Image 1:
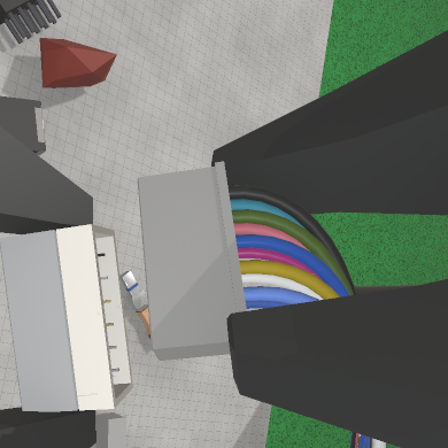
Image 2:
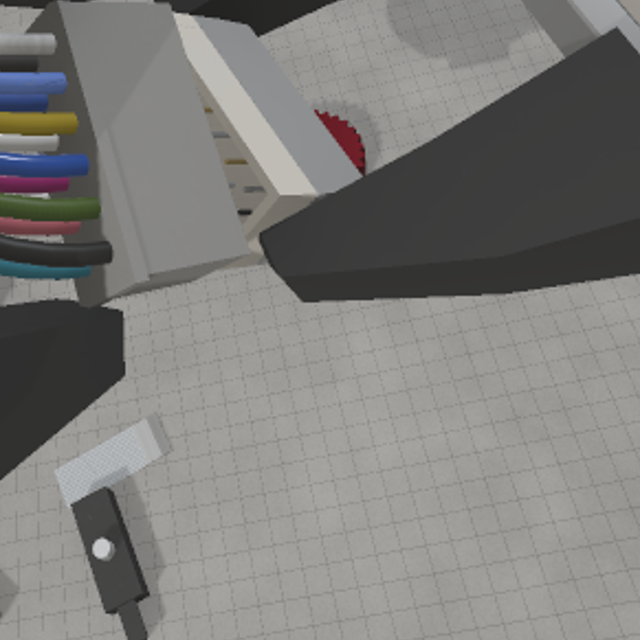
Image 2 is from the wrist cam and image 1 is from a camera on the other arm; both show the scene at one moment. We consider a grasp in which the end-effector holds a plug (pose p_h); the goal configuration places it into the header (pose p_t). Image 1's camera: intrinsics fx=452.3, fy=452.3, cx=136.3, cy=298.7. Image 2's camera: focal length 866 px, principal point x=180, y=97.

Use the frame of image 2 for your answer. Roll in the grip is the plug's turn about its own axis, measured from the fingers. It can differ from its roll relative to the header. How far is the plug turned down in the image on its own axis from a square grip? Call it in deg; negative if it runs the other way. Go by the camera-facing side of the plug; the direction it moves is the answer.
-21

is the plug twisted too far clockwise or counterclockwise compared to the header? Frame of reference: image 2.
clockwise

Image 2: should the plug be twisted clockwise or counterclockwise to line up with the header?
counterclockwise

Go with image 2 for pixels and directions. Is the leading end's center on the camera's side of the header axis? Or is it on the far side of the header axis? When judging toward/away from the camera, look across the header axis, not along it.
camera's side

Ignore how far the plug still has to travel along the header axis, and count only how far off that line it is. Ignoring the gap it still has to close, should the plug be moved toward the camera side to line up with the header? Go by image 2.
No

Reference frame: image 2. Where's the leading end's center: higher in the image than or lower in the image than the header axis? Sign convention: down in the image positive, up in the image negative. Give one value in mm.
+1.2

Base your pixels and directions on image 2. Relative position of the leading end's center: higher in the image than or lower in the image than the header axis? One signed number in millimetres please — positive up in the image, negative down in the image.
-1.2

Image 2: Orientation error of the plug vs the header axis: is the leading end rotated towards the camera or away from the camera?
towards

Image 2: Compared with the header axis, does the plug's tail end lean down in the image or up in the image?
down

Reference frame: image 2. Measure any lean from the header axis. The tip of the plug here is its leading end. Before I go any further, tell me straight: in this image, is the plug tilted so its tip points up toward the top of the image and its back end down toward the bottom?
Yes
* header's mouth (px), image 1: x=114, y=313
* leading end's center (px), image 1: x=147, y=270
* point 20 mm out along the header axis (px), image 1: x=193, y=305
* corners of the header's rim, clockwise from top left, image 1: x=94, y=232, x=113, y=236, x=131, y=383, x=115, y=399
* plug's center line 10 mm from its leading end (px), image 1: x=192, y=264
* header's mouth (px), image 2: x=184, y=133
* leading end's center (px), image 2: x=182, y=141
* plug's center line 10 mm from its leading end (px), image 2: x=126, y=146
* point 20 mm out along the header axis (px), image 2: x=87, y=131
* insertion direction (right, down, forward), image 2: [0.74, 0.04, 0.67]
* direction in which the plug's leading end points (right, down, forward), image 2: [0.80, -0.05, 0.60]
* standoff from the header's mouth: 11.6 mm
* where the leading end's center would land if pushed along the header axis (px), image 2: x=237, y=142
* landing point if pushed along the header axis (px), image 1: x=99, y=276

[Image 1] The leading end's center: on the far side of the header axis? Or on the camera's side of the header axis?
camera's side

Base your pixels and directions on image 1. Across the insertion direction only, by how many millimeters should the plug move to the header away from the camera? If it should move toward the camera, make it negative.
+8.4 mm
